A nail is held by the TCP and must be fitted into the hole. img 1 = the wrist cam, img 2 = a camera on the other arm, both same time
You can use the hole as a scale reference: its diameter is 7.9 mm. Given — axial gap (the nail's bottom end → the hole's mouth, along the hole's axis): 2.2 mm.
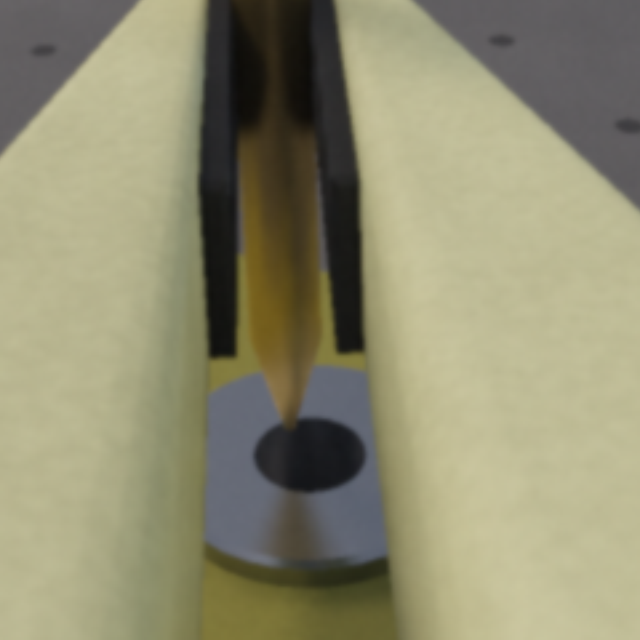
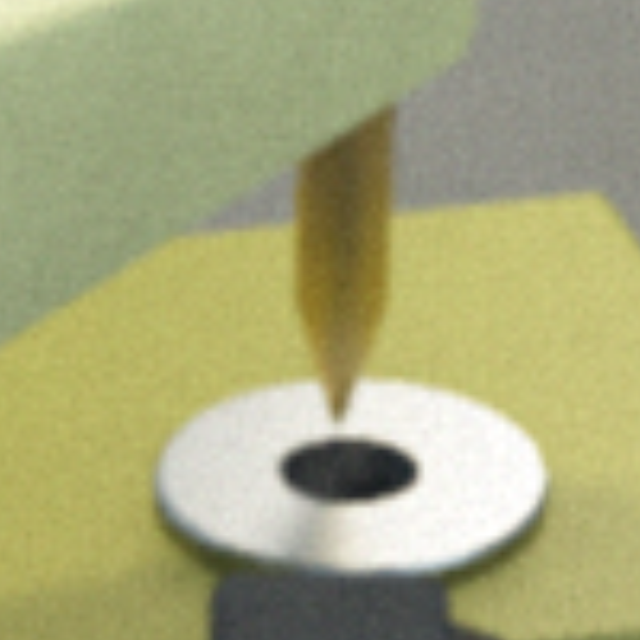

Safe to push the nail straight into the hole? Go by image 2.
No. Shift the nail 1 mm closer to the camera. Then guide it straight in.
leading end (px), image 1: (289, 426)
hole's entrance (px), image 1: (309, 453)
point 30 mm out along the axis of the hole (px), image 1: (294, 66)
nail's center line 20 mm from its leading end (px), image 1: (278, 173)
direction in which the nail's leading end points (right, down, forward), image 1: [0.05, 0.94, 0.34]
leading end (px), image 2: (337, 423)
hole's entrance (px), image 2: (349, 470)
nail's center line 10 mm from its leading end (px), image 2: (342, 255)
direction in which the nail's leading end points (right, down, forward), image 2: [0.02, 0.85, 0.53]
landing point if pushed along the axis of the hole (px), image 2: (337, 459)
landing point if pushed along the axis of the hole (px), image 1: (290, 452)
